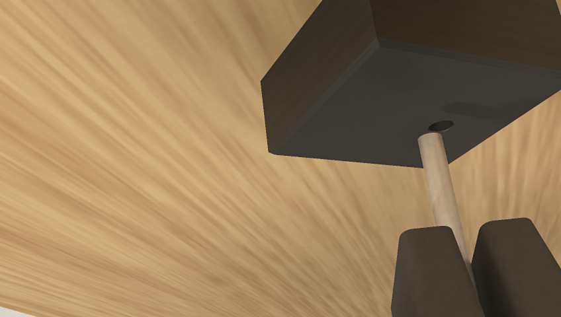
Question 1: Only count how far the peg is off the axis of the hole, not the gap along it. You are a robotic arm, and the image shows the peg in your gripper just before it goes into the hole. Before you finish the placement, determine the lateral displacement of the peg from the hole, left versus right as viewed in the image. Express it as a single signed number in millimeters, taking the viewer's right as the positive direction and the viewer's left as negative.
-2.5 mm

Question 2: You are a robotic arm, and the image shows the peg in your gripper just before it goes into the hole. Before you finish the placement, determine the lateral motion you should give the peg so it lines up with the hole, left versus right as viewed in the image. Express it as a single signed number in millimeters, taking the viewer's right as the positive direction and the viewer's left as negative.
+2.5 mm

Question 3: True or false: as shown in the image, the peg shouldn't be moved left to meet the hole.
True

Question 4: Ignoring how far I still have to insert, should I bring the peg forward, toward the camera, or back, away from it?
I should bring it back.

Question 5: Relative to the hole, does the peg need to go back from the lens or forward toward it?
Back from the lens, 12.4 mm.

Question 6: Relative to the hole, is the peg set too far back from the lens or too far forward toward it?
Too far forward toward the lens, 12.4 mm.
